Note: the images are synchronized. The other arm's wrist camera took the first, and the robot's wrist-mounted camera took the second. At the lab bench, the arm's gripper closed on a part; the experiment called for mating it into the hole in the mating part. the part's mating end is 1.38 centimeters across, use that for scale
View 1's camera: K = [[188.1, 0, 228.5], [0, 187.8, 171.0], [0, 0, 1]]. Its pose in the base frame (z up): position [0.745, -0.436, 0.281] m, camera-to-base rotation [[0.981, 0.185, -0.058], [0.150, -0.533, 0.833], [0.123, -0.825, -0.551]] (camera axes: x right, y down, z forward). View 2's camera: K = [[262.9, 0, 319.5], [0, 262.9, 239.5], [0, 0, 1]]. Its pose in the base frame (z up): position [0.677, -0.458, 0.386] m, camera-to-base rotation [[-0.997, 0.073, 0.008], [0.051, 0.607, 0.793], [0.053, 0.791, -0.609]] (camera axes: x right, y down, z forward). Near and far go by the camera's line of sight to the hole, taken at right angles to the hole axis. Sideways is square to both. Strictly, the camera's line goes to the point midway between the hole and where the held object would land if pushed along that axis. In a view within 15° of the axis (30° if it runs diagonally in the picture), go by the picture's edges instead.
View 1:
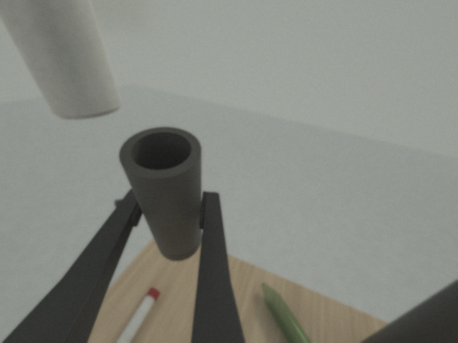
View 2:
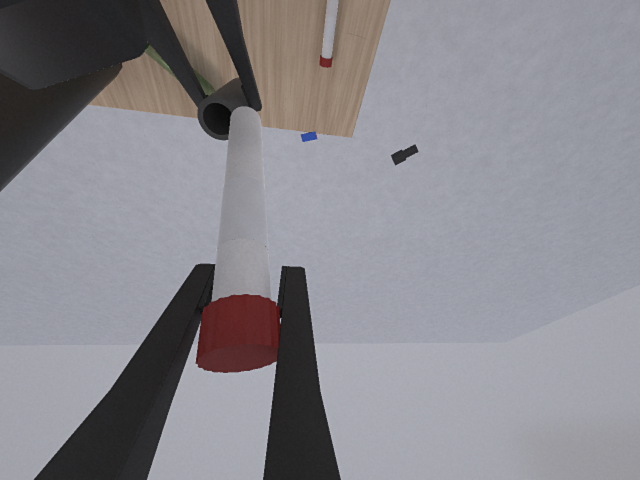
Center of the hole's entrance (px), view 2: [218, 119]
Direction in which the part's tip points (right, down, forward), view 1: [0.00, 0.82, 0.57]
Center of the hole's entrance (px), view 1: [162, 149]
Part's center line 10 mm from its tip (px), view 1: [70, 60]
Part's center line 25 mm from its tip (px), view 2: [245, 149]
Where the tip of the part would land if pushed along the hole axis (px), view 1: [104, 139]

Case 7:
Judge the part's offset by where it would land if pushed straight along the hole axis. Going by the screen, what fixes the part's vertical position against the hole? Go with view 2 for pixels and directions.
Bring it lower

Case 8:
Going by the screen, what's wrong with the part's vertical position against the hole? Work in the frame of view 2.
It's high
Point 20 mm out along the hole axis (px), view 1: [145, 66]
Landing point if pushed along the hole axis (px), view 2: [249, 115]
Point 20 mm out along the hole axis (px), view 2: [206, 132]

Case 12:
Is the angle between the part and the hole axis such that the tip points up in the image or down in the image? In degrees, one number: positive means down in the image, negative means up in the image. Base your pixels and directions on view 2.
-10
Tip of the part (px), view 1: [91, 110]
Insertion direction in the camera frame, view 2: [-0.02, -0.64, 0.77]
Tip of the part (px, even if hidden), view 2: [246, 120]

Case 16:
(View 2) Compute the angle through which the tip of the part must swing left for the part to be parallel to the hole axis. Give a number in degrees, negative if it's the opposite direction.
-9

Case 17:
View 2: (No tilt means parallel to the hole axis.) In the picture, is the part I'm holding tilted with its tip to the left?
Yes

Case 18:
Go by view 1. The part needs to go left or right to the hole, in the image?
Right

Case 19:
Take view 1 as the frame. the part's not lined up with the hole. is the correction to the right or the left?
to the right
